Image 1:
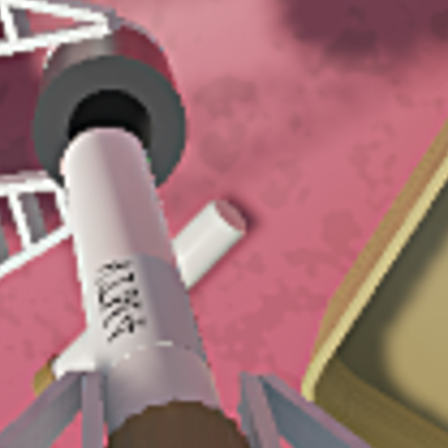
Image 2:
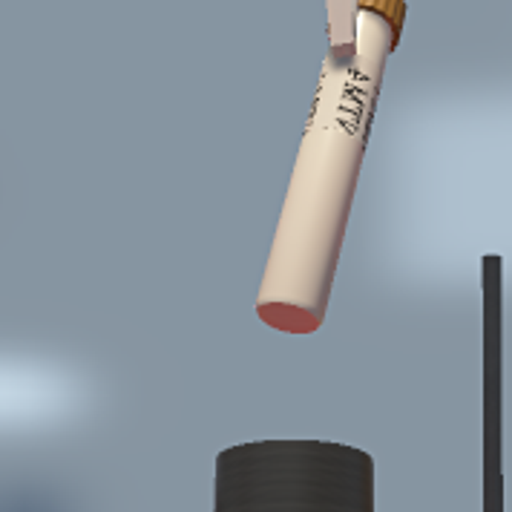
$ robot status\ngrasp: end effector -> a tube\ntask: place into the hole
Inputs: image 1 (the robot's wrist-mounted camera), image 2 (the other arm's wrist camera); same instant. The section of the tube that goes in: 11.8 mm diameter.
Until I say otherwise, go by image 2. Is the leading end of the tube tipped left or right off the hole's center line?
left

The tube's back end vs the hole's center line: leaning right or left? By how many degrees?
12 deg right

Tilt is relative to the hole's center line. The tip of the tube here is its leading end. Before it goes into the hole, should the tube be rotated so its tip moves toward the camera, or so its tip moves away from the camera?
It should be rotated so its tip moves away from the camera.

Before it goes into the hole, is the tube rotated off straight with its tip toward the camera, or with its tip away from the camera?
It's rotated with its tip toward the camera.

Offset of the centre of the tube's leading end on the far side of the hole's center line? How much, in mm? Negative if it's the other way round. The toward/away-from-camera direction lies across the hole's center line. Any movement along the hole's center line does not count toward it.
-1
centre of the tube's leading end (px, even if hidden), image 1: x=104, y=162
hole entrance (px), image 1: x=110, y=130
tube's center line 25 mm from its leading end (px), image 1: x=124, y=251
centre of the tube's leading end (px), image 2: x=287, y=318
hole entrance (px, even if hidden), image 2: x=294, y=461
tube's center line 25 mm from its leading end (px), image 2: x=319, y=197
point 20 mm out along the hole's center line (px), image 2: x=295, y=344
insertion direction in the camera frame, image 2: [-0.01, 0.92, -0.38]
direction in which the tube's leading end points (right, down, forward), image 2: [-0.23, 0.88, -0.42]
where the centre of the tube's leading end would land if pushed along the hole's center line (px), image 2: x=285, y=460
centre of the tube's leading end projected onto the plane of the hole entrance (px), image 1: x=102, y=123

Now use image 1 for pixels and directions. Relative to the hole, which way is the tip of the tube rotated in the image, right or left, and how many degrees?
Left, 5 degrees

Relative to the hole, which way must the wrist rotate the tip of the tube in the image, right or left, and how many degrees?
Right, 5 degrees
